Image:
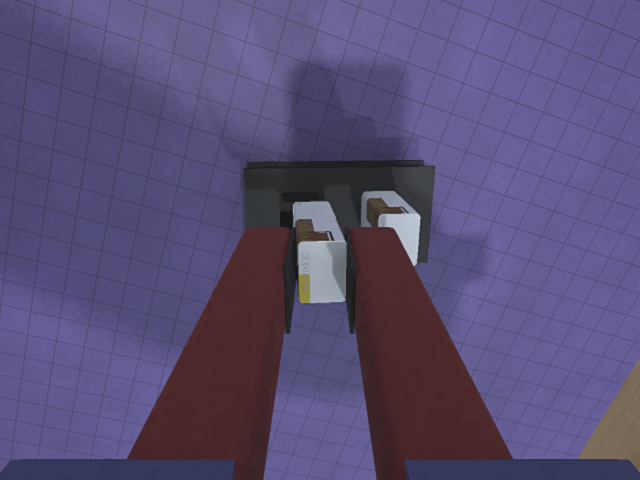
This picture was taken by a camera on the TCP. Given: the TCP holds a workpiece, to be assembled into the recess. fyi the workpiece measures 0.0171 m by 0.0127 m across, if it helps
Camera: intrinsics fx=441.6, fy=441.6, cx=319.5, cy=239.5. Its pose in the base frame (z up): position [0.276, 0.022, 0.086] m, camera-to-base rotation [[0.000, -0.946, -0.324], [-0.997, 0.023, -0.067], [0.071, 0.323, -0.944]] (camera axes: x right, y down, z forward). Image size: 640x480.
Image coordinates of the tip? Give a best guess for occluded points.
[311, 225]

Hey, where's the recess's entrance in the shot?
[298, 216]

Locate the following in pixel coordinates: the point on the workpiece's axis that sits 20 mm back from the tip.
[315, 244]

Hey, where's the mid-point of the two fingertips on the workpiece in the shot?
[319, 254]

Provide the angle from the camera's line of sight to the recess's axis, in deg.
15.9

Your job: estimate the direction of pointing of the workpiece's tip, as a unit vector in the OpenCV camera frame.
[-0.08, -0.32, 0.95]

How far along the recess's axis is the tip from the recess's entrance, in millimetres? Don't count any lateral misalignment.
7 mm

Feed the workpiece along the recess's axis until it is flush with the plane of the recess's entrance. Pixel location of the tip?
[310, 219]

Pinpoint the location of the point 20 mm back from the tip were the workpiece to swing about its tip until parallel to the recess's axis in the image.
[315, 244]

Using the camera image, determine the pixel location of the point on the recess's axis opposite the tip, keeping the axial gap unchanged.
[299, 222]

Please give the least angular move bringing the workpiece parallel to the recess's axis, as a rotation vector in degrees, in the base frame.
[-1, 0, 0]

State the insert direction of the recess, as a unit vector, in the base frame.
[0.00, 0.00, -1.00]

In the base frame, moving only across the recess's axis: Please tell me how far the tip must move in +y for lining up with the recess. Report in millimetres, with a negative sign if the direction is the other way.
4

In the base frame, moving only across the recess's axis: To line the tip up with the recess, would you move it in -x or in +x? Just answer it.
+x

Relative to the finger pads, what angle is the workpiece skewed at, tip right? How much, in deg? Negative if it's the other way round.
-4.8

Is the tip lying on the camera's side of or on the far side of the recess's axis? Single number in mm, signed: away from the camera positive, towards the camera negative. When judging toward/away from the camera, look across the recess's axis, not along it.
2

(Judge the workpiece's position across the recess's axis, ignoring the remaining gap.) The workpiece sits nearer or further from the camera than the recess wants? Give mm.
Further, 2 mm.
